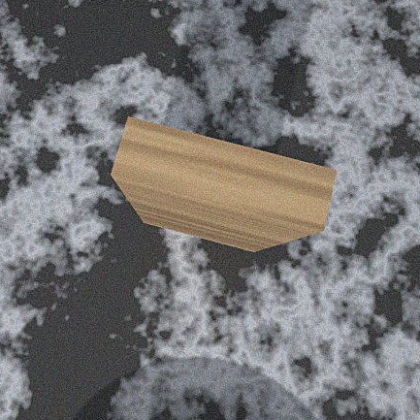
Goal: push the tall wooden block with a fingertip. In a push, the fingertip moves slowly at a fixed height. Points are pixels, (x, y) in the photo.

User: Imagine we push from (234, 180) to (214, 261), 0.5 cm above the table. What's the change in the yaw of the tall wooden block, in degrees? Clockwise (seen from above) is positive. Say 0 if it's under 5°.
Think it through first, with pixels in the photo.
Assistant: In the photo, it goes mostly down.
The center of mass is at (210, 204). Projected to the push's height, it's at (203, 220).
The push's line passes right of the center of mass.
Pushing down, right of the center of mass, turns it clockwise.
Answer: 53
